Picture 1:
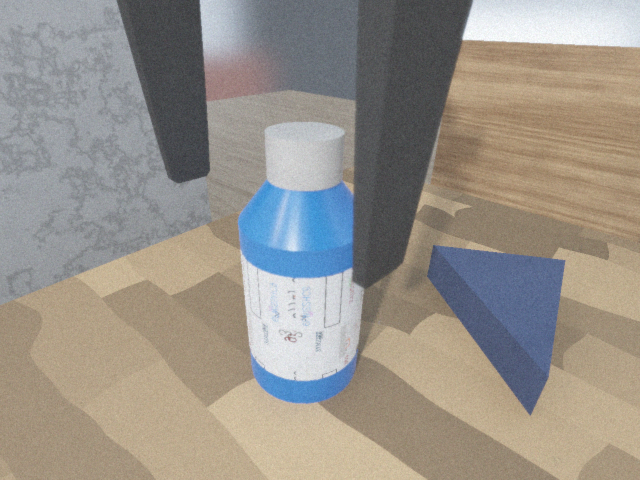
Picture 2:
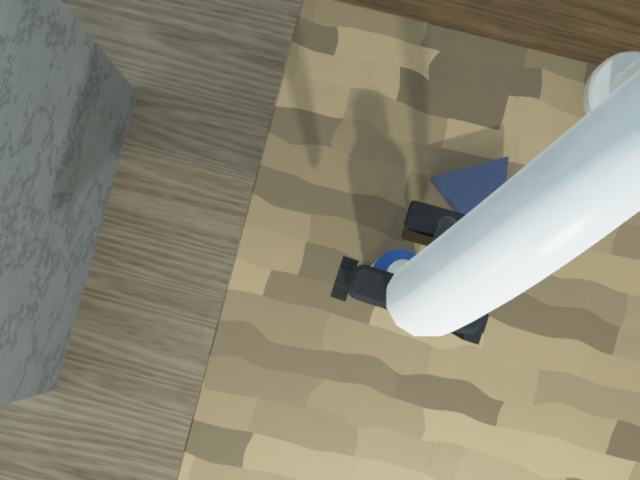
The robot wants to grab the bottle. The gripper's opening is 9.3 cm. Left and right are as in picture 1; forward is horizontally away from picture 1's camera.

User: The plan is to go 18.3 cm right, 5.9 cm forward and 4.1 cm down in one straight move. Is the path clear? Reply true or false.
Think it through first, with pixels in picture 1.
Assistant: Path of the gripper's tip: [262, 216] to [625, 243]
Height above the table: 8.8 cm to 4.7 cm
After 4.0 cm, a finger hits the bottle at [275, 193].
Answer: false
